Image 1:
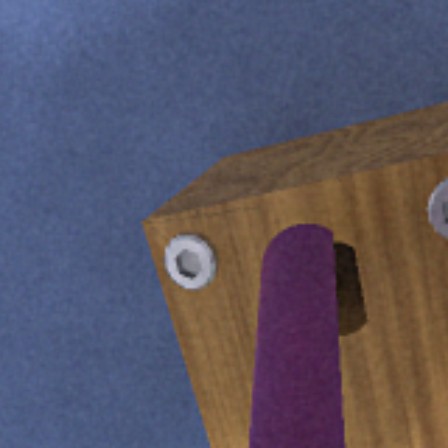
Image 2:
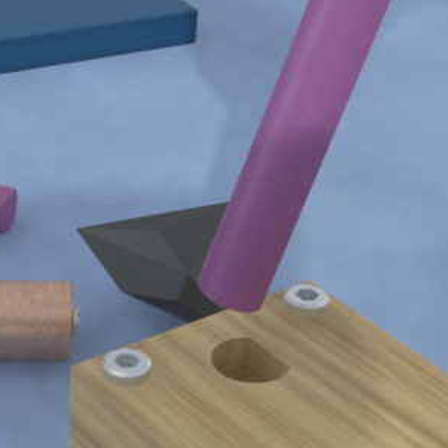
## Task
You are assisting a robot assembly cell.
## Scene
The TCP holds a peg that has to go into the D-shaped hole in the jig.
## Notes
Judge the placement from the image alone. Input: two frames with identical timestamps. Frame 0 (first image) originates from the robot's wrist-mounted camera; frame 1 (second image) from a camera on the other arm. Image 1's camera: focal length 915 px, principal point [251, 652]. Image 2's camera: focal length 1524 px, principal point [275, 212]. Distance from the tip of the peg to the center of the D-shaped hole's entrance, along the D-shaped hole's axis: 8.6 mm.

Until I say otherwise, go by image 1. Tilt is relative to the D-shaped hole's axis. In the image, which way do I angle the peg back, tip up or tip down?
Tip down

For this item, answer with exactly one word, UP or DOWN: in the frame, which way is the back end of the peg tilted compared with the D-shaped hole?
DOWN

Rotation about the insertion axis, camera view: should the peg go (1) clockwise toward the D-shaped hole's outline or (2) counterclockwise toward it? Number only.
2

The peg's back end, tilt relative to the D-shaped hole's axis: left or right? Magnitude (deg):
right, 14 degrees

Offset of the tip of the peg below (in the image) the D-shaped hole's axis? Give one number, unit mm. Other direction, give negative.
-5.2
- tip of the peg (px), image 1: [305, 269]
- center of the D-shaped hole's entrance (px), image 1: [333, 290]
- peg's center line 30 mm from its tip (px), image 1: [306, 413]
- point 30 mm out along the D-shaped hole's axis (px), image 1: [266, 395]
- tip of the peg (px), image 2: [231, 291]
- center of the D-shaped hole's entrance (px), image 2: [250, 359]
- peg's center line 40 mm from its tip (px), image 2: [333, 42]
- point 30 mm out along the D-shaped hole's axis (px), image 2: [268, 172]
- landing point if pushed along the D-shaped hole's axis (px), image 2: [226, 342]
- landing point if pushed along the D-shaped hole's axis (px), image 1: [323, 245]

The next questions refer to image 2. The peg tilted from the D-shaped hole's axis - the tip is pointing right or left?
left
